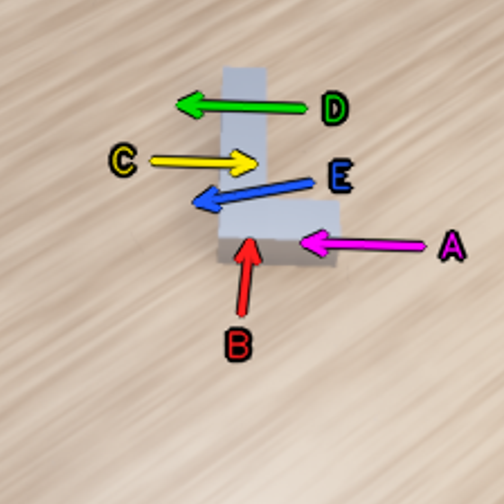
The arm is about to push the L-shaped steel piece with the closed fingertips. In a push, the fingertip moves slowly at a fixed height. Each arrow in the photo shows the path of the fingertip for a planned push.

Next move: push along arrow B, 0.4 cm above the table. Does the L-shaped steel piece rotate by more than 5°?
No.
